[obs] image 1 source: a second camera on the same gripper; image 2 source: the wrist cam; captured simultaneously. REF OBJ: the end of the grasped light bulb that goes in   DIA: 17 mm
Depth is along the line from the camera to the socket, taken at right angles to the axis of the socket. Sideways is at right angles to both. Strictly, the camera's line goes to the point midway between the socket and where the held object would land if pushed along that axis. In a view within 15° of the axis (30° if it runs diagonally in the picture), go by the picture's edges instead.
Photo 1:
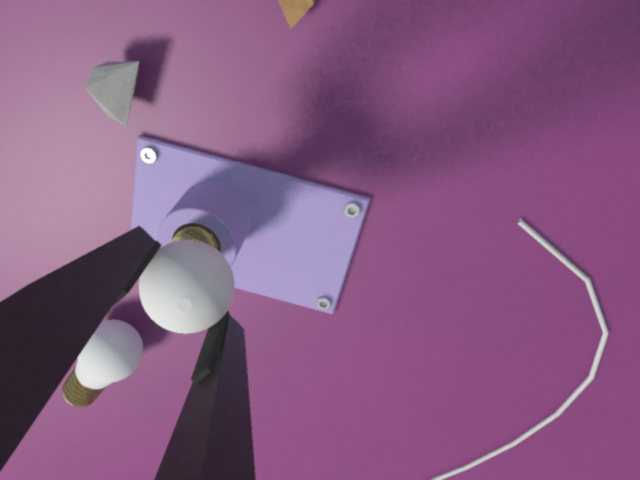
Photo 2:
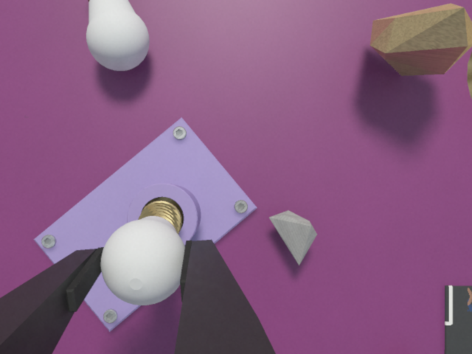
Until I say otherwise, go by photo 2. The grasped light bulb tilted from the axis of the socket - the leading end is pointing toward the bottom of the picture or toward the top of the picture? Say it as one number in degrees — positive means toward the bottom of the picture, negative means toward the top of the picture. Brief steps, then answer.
Leading end at (161,219)
30 mm back along its center line: (147,254)
If it were straight, that would be at (147,225)
The difference has a component of 29.9 px toward the bottom of the picture
At about 2.99 px/mm, that's 29.9 / 2.99 = 10.0 mm
Its back end leans asin(10.0 / 30) = 19° that way, so its leading end points toward the top of the picture
Answer: -19
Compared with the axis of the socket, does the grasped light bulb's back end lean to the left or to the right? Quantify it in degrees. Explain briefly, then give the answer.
Leading end at (161,219)
30 mm back along its center line: (147,254)
If it were straight, that would be at (147,225)
The difference has a component of 0.7 px to the left
At about 2.99 px/mm, that's 0.7 / 2.99 = 0.2 mm
Its back end leans asin(0.2 / 30) = 0° that way
Answer: 0°
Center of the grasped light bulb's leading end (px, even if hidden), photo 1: (193,248)
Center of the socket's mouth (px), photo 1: (196,245)
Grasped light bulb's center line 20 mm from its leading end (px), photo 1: (190,268)
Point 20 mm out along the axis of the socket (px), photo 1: (177,275)
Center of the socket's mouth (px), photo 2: (162,218)
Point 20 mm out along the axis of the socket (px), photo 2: (153,222)
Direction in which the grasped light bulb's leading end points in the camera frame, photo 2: [0.00, -0.30, 0.95]
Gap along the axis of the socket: 2.7 mm
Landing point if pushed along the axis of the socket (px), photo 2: (162,218)
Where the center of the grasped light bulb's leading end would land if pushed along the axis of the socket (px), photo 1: (196,244)
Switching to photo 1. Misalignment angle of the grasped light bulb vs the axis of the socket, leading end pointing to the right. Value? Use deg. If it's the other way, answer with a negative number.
-7
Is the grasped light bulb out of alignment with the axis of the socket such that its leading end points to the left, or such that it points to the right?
Left
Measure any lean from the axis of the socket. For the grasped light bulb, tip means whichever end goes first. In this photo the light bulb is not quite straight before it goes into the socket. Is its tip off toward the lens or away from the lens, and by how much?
Away from the lens, 18°
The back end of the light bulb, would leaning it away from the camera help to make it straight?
Yes
